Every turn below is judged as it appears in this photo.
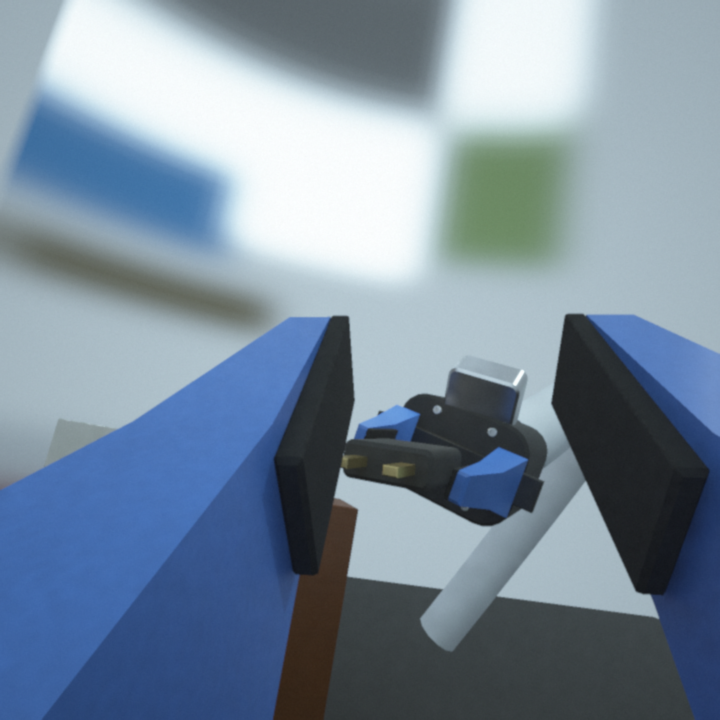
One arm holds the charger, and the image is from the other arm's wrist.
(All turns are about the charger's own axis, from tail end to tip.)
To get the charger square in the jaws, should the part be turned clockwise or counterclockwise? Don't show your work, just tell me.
clockwise
